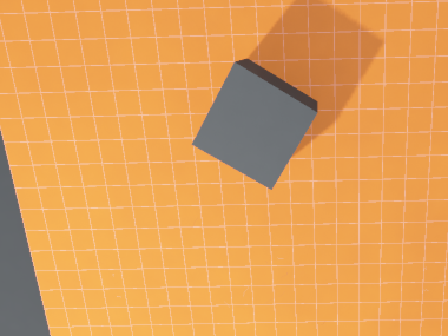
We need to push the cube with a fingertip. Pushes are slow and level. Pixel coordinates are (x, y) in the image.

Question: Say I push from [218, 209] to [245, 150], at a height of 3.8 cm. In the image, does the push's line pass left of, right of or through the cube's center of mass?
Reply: Through it

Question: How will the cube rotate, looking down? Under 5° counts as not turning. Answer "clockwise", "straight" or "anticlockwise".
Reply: straight
